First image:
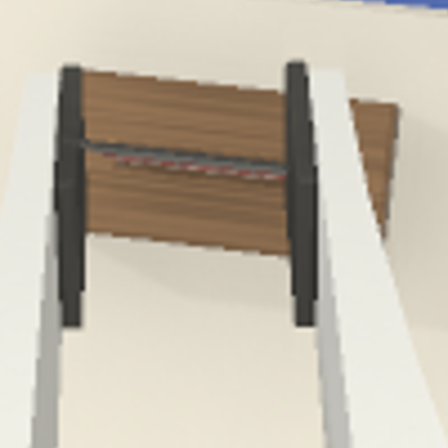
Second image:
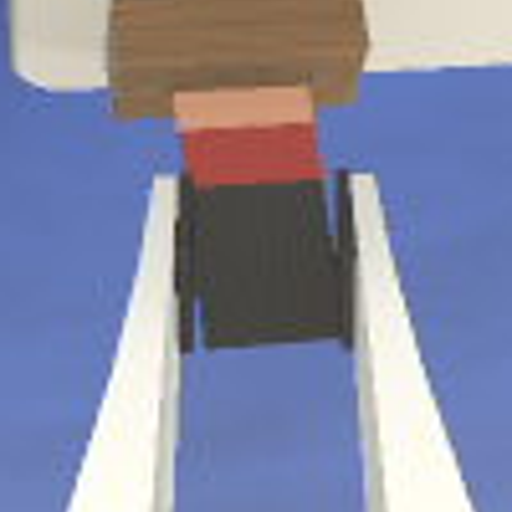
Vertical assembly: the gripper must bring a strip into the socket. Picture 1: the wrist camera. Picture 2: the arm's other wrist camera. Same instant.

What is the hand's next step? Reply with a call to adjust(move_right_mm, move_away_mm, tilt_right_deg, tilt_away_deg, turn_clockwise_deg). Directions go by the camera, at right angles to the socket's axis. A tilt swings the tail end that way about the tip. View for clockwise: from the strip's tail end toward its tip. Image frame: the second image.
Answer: adjust(0.0, 0.2, 0, 0, 0)
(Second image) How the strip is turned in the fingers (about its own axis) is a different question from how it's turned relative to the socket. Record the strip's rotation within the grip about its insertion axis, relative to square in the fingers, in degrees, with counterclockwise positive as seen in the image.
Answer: -7.8°
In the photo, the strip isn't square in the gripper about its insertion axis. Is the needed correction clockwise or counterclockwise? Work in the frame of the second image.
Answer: Counterclockwise
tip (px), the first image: (215, 168)
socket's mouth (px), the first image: (216, 166)
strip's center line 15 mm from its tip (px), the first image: (191, 159)
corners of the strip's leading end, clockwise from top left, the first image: (124, 153), (309, 174), (308, 183), (123, 161)
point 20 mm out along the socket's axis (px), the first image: (182, 155)
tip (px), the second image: (240, 90)
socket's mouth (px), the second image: (239, 87)
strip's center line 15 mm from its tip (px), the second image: (260, 233)
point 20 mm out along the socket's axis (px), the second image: (267, 278)
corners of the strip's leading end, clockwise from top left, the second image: (172, 93), (307, 85), (306, 88), (172, 96)
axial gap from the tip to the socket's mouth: 1 mm
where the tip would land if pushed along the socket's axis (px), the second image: (239, 86)
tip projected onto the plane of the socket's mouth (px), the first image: (216, 168)
